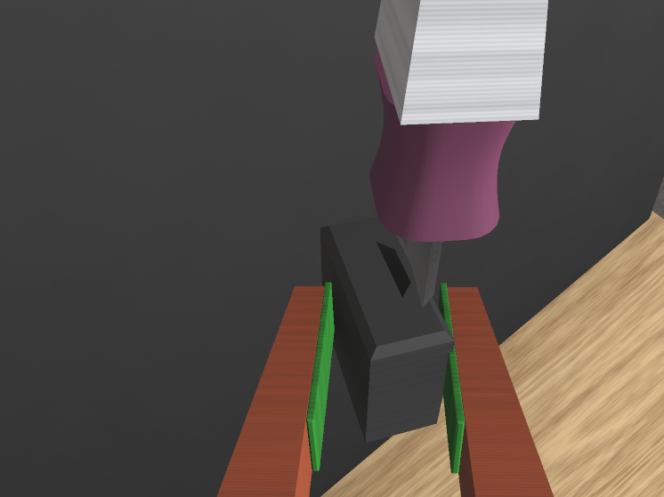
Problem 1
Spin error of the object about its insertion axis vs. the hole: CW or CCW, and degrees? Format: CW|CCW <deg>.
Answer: CW 10
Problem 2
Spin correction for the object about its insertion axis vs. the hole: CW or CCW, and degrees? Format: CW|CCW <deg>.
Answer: CCW 10
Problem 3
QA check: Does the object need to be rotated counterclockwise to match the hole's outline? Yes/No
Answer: Yes
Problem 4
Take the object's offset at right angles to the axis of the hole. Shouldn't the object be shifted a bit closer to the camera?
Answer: No
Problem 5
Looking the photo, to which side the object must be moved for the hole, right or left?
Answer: Left
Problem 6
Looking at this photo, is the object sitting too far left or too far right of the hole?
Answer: It's sitting too far right.
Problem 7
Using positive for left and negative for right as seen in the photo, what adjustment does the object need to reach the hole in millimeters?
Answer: +5.0 mm
